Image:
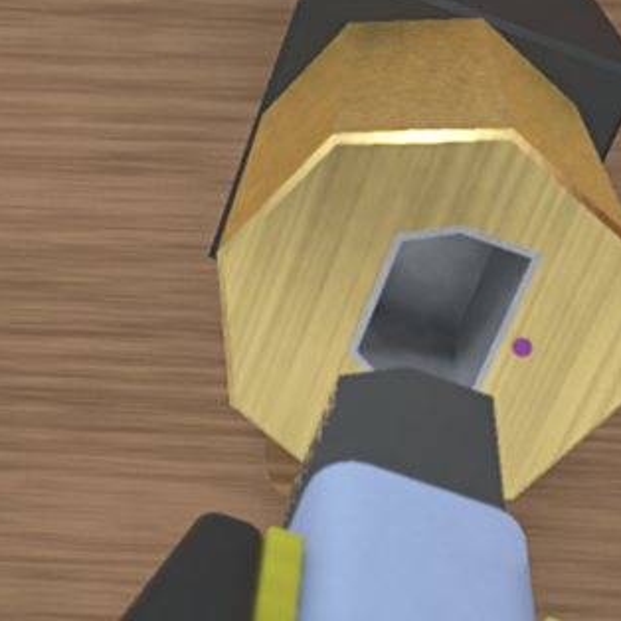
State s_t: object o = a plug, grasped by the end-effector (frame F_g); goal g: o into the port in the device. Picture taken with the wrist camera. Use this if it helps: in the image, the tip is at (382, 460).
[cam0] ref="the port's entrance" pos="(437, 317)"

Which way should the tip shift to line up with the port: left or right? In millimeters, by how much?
Right, 5.2 mm
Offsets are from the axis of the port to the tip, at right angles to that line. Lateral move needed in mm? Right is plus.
5.2 mm
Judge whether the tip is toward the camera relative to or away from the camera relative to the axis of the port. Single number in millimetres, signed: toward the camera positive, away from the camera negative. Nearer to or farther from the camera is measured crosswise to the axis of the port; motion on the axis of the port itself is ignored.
0.0
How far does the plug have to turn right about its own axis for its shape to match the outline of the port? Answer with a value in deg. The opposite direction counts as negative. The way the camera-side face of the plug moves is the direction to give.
0.0
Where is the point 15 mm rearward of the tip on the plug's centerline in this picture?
(376, 587)
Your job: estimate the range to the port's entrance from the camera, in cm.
12.5 cm
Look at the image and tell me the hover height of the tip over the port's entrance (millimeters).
24.7 mm
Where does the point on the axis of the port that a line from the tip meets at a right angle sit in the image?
(447, 458)
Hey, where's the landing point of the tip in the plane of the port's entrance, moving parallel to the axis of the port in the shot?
(385, 318)
